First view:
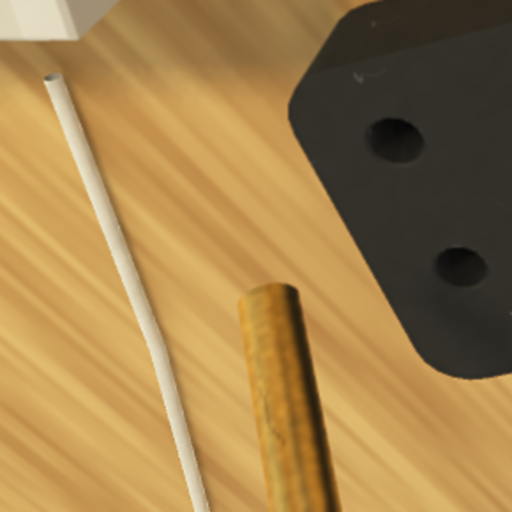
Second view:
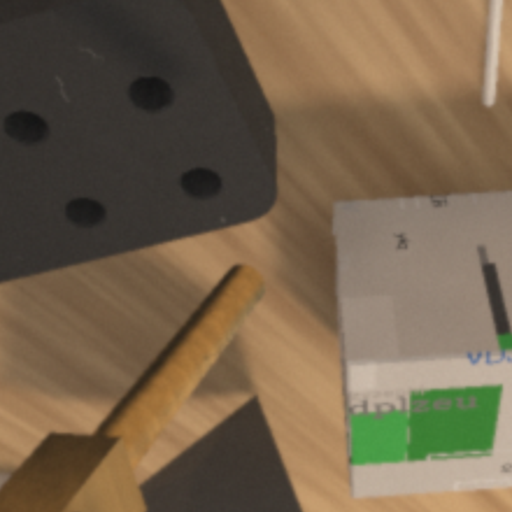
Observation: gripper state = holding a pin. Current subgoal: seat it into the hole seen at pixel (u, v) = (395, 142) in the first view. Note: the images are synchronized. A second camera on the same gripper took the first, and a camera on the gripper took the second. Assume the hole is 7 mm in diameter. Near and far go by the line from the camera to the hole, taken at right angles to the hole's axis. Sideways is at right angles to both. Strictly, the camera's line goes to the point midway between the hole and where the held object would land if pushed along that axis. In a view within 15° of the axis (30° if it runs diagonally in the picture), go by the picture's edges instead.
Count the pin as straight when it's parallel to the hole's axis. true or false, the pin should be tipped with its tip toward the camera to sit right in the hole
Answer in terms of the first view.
false
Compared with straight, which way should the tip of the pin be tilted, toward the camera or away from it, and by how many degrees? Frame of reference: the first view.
Away from the camera, 5°
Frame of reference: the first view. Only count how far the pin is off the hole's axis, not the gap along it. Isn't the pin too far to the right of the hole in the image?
No
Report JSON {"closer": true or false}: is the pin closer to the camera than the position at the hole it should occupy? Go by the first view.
{"closer": false}
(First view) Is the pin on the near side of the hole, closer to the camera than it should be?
No
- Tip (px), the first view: [268, 300]
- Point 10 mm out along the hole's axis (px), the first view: [373, 190]
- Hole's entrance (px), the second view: [200, 184]
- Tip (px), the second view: [245, 282]
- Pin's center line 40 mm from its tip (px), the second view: [92, 477]
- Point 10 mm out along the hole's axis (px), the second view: [197, 229]
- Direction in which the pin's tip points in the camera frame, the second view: [0.35, -0.33, 0.88]
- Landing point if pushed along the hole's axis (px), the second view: [247, 163]
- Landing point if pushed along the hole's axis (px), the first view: [336, 170]
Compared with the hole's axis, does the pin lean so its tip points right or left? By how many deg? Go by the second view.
Right, 25 deg
